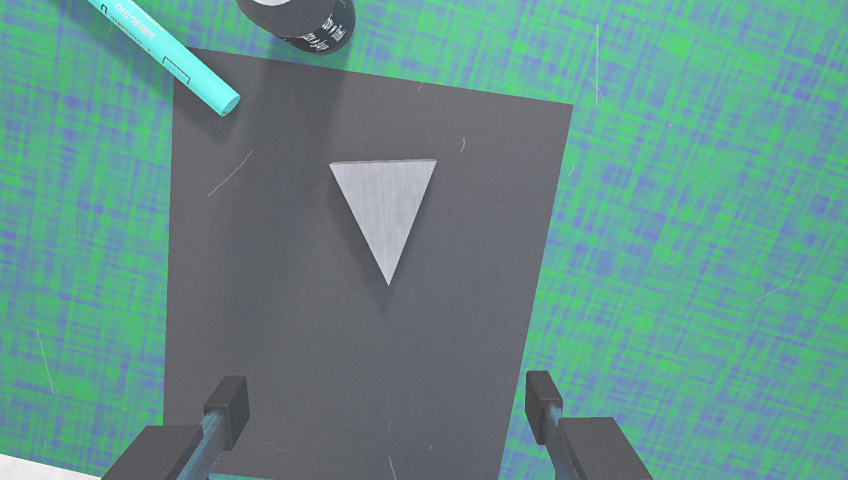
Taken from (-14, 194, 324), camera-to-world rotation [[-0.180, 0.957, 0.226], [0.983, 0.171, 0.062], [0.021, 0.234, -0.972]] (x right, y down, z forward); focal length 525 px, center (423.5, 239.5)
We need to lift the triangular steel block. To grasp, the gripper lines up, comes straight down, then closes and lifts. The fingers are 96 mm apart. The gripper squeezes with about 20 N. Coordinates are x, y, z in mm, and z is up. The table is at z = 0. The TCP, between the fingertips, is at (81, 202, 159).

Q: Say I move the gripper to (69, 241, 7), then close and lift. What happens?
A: A finger hits the triangular steel block on the way in.

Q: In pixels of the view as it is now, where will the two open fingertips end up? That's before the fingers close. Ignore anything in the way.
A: (385, 262) and (538, 260)

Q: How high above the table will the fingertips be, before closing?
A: 7 mm
